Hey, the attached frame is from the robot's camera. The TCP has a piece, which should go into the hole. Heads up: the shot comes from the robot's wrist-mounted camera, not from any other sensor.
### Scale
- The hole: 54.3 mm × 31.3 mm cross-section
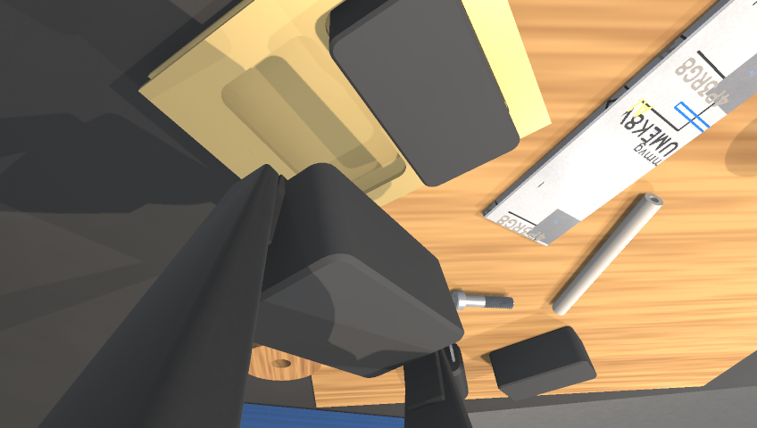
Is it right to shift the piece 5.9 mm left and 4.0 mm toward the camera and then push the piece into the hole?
No. Tilt the piece's tail end 8 deg left and 4 deg toward the camera, pivoting on its leading end. Then make that move, and guide it straight in.
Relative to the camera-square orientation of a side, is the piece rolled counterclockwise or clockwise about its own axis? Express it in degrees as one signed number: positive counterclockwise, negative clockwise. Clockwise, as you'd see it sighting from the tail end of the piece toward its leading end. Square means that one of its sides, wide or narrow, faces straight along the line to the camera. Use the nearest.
+30
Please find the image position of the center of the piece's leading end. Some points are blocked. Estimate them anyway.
(343, 246)
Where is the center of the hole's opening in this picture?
(322, 135)
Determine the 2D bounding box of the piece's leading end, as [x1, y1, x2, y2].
[217, 158, 437, 302]
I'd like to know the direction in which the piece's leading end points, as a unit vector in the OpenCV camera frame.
[-0.20, -0.75, 0.63]
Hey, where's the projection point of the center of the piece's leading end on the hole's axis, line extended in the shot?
(317, 235)
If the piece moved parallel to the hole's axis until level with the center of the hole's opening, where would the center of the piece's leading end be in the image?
(341, 147)
